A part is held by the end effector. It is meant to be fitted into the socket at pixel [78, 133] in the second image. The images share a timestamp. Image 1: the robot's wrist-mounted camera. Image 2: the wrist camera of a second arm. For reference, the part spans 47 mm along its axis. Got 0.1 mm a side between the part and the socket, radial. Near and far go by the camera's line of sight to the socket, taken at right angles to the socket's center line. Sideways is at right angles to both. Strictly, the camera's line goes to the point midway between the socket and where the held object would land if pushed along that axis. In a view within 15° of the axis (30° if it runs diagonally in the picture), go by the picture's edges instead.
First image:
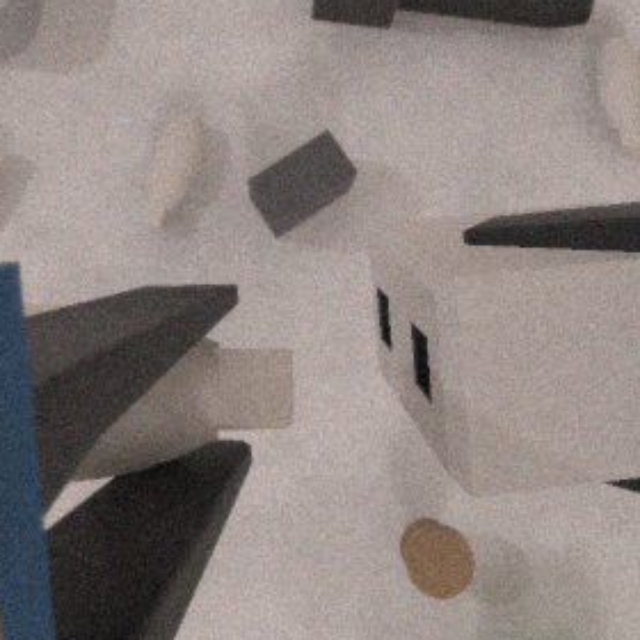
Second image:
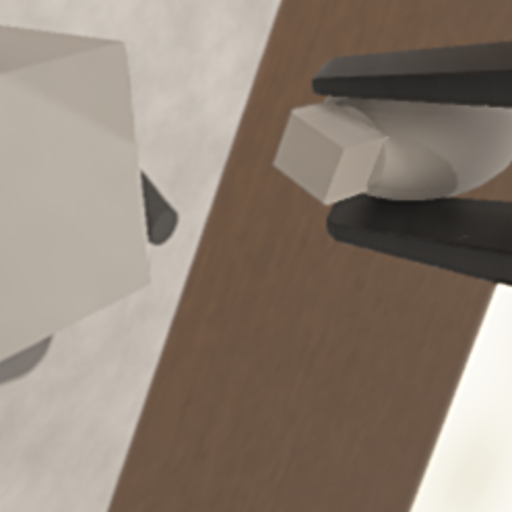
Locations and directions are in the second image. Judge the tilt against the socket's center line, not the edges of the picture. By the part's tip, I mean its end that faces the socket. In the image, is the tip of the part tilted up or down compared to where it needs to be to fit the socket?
up
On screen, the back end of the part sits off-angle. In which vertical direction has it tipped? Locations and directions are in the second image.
Down
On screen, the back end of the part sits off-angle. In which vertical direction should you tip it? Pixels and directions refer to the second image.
Up
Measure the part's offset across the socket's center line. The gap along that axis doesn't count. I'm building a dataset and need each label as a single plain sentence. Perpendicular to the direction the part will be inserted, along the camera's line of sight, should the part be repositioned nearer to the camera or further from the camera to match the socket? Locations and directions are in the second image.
It should be repositioned further from the camera.
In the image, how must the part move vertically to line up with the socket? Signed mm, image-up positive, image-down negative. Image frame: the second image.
+12.4 mm
